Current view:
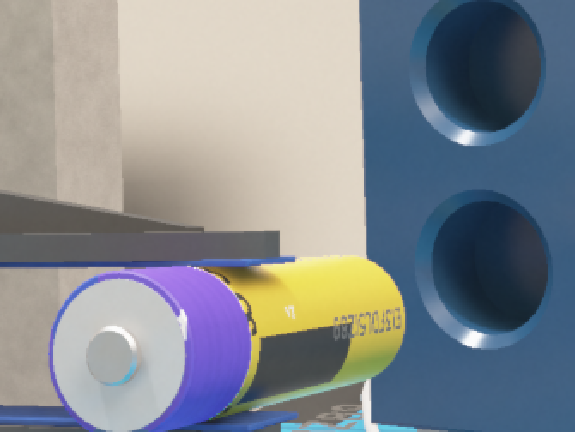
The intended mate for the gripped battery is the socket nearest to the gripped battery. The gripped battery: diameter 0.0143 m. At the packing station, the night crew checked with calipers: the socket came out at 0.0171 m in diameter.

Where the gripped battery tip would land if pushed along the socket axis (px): (473, 288)
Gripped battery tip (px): (347, 318)
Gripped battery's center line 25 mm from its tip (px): (248, 334)
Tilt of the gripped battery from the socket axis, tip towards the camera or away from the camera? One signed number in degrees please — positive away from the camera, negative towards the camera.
12.4
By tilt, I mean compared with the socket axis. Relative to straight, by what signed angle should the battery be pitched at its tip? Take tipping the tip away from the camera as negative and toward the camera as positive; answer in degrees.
+12.4°
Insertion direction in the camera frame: [0.54, 0.01, 0.84]
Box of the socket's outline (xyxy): [425, 202, 541, 336]
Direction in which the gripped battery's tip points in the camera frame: [0.36, 0.10, 0.93]
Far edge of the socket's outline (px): (427, 281)
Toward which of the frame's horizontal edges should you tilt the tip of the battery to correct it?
Toward the top edge
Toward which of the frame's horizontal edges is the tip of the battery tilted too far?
Toward the bottom edge
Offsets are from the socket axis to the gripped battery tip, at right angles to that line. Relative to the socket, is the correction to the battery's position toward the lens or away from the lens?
Toward the lens
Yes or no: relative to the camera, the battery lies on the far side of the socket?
Yes
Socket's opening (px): (482, 269)
